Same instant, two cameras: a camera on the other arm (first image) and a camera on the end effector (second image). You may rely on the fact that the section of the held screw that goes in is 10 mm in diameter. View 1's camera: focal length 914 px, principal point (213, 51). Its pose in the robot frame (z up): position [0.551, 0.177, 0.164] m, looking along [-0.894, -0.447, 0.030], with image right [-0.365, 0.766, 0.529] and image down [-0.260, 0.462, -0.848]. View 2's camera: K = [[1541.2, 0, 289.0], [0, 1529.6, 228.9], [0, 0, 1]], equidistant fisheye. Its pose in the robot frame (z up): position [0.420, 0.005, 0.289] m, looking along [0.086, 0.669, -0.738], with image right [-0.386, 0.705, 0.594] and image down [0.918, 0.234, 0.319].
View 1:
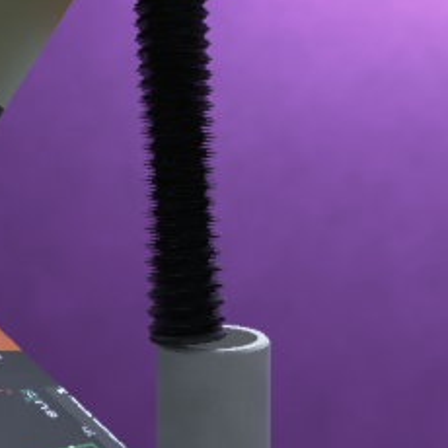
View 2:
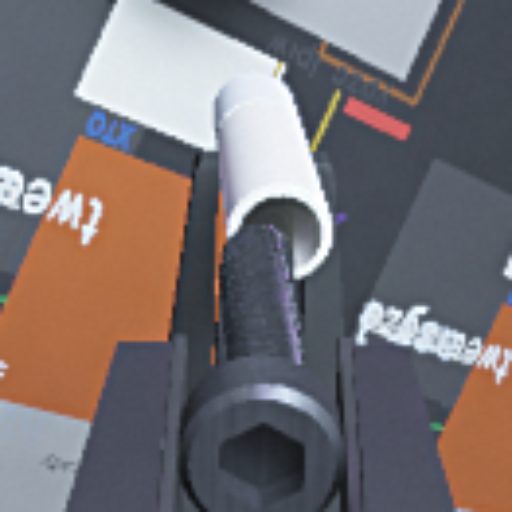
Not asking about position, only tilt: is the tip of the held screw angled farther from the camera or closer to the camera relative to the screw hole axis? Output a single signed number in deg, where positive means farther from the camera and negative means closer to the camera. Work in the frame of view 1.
-5
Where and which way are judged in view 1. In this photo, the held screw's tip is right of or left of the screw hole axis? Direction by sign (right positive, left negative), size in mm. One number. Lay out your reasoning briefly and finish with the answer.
Tip at (188, 338), screw hole at (213, 337)
Gap along the axis ≈ 0.6 mm
Pushed straight in, it lands at (188, 343)
Its miss has a component of 24.9 px left
Scale that way ≈ 8.07 px/mm
Offset = 24.9 / 8.07 = 3.1 mm
=> -3.1
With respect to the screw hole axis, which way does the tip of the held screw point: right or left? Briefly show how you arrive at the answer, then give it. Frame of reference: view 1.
Tip at (188, 338)
30 mm back along its center line: (175, 94)
If it were straight, that would be at (188, 93)
The difference has a component of 13.4 px left
At about 7.96 px/mm, that's 13.4 / 7.96 = 1.7 mm
Its rear end leans asin(1.7 / 30) = 3° that way, so its tip points right
=> Right
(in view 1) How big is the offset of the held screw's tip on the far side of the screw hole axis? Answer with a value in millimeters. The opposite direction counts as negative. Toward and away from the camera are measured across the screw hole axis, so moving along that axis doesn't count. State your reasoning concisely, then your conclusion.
View 1: tip at (188, 338), screw hole at (213, 337)
View 2: tip at (256, 257), screw hole at (280, 234)
Let g be the gap along the axis, d the offset away from view 1's camera, and s the offset to the right in view 1
s ≈ -3.1 mm
In view 1 it looks -0.2 mm out along the axis: 0.97 g + 0.24 d = -0.2
In view 2 it looks 2.4 mm out along the axis: 0.35 g - 0.91 d + 0.21 s = 2.4
Solving: g = 0.6 mm, d = -3.1 mm
=> -3.1
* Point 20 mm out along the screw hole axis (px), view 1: (213, 177)
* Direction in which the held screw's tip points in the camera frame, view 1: [0.06, 0.99, -0.15]
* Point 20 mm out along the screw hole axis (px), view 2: (292, 291)
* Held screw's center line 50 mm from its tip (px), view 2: (260, 393)
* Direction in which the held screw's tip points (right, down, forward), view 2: [-0.03, -0.26, 0.96]
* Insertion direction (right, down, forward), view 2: [-0.08, -0.34, 0.94]
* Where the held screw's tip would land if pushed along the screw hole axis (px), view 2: (256, 256)
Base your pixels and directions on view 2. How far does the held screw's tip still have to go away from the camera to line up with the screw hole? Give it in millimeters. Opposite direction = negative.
-2.4
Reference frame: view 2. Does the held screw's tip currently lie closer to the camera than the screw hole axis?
No
